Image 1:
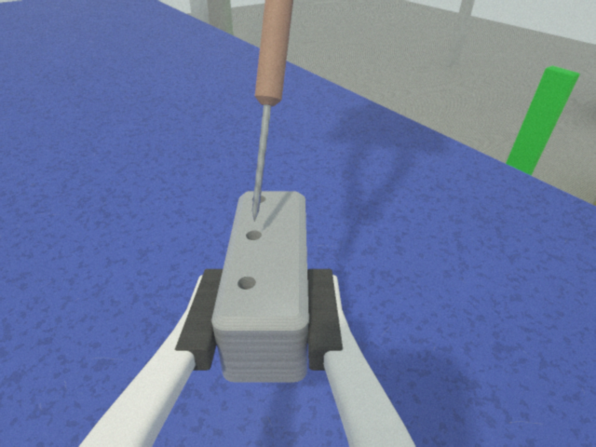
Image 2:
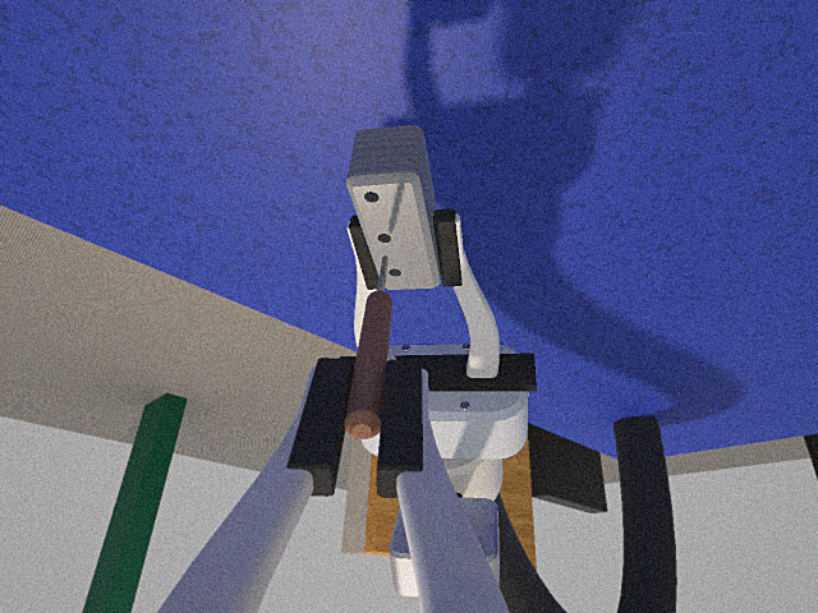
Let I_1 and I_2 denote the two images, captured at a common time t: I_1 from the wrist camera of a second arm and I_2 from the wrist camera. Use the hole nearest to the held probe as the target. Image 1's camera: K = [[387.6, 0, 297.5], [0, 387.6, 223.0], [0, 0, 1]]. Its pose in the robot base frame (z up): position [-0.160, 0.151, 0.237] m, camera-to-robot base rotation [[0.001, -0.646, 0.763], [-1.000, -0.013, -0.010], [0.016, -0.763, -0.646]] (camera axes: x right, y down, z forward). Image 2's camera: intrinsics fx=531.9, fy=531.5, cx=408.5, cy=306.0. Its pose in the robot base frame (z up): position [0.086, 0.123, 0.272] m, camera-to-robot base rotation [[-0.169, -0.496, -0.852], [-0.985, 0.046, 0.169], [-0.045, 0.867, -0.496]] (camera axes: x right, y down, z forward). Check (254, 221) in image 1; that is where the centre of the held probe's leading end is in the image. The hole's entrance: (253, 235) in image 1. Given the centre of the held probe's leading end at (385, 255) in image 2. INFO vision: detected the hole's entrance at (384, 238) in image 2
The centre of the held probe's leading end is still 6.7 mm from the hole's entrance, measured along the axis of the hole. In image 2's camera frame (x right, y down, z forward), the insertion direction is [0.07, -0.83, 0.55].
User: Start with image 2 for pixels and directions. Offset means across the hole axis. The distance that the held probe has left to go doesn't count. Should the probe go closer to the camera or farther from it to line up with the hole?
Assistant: Closer
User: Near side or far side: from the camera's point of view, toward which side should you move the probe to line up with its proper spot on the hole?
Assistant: Near side
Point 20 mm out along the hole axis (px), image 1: (248, 181)
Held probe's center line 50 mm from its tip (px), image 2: (376, 324)
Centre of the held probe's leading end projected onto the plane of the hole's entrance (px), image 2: (387, 241)
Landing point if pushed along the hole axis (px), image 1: (255, 238)
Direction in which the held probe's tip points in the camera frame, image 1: [-0.13, 0.98, 0.15]
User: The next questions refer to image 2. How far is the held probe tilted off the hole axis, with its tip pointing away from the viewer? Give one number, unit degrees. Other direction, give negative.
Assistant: 29
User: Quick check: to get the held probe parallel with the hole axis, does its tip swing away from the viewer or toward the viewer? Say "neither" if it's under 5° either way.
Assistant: Toward
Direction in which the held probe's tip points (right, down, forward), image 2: [0.01, -0.47, 0.88]
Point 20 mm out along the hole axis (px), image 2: (378, 282)
